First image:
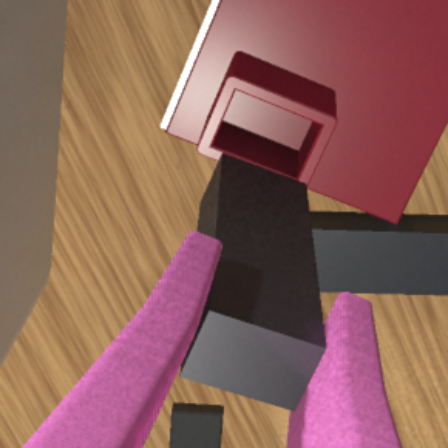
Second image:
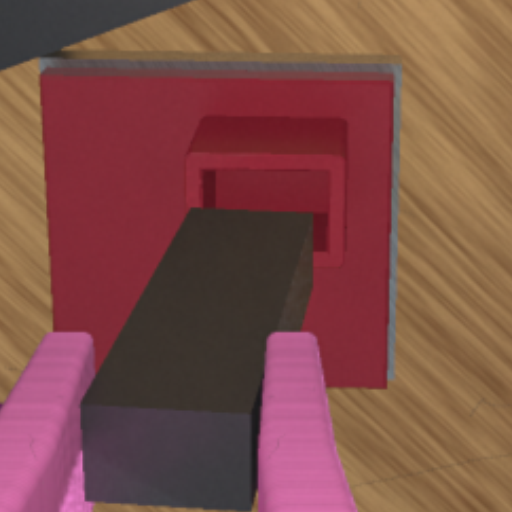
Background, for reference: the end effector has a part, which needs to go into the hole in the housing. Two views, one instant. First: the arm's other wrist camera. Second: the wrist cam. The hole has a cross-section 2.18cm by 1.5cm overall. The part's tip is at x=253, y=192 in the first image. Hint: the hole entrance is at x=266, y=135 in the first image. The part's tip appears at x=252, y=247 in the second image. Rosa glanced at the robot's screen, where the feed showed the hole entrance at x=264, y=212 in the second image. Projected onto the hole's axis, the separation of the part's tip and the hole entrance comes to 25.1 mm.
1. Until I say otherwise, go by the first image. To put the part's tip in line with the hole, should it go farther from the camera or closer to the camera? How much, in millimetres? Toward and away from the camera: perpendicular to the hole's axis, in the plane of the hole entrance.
Closer, 4 mm
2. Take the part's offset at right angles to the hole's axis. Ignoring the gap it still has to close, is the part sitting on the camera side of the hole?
No
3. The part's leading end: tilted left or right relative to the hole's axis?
Left
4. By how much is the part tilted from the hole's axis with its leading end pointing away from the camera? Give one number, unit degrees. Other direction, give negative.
-1
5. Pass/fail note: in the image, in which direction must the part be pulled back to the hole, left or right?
Right
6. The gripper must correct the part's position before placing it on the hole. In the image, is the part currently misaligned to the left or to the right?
To the left
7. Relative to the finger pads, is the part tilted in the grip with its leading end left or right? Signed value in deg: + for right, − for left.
-6
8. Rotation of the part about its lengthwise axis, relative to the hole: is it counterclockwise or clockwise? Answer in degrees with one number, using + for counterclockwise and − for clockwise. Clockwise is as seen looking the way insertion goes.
0
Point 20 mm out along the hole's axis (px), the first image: x=261, y=167
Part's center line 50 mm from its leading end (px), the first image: x=253, y=323
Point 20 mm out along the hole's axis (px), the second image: x=255, y=257
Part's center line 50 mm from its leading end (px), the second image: x=185, y=409
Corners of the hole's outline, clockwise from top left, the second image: x=201, y=170, x=327, y=172, x=327, y=253, x=203, y=250
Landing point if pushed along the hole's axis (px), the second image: x=264, y=190
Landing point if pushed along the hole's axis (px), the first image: x=260, y=150
